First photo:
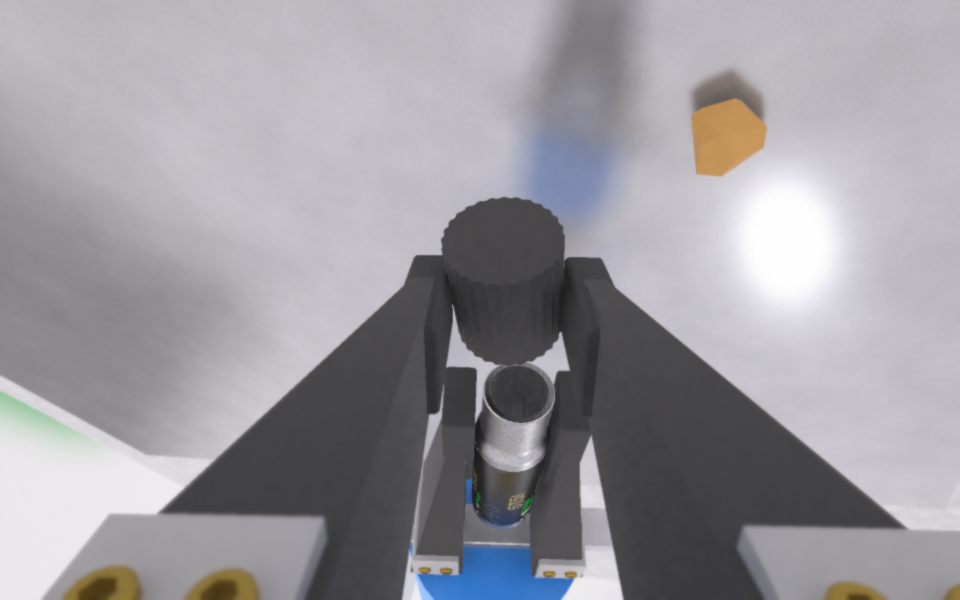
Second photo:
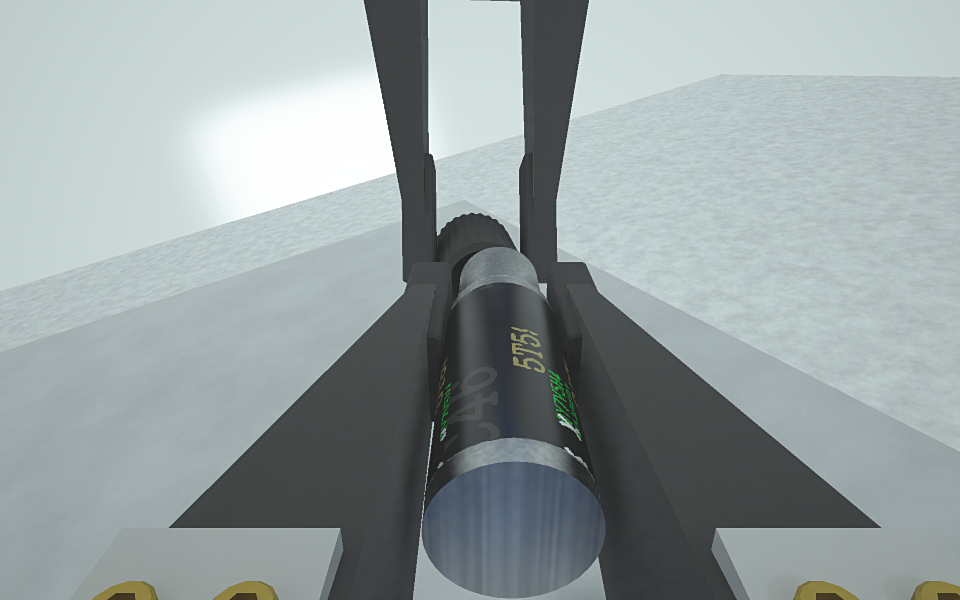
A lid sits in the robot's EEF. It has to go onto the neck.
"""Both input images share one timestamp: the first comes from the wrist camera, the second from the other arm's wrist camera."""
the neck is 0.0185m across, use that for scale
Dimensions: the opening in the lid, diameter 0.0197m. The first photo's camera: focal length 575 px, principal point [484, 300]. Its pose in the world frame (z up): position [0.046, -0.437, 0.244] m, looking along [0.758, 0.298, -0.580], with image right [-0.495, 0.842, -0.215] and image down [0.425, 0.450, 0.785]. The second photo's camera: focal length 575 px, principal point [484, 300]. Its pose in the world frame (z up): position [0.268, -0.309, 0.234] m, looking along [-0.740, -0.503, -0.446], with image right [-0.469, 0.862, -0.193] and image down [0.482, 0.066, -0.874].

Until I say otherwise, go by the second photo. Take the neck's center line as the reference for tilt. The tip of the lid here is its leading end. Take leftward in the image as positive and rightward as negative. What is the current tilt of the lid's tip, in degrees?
-7°
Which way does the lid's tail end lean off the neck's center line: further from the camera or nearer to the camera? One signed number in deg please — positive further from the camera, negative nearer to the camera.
0
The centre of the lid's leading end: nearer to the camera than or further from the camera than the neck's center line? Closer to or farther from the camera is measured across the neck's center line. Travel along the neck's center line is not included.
Further
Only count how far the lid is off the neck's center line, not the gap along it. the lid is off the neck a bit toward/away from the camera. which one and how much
away, 8.1 mm
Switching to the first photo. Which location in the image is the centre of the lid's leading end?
[509, 321]
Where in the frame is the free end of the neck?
[519, 391]
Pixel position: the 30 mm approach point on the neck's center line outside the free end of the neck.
[530, 320]
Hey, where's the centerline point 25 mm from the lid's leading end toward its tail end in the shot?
[503, 248]
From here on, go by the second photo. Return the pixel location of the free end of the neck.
[498, 282]
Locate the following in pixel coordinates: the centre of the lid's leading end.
[483, 284]
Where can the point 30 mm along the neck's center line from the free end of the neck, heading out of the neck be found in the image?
[496, 242]
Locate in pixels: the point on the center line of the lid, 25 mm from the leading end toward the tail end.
[474, 253]
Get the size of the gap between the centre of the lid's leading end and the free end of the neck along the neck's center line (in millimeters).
18.4 mm
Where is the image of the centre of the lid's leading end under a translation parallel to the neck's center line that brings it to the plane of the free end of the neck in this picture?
[483, 313]
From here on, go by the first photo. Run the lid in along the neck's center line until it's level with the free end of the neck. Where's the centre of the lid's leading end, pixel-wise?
[505, 363]
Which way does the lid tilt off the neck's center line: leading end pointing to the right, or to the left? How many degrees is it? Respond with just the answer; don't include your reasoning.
Right, 7 degrees
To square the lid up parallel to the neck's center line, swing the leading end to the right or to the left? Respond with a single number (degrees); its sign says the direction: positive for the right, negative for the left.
-7
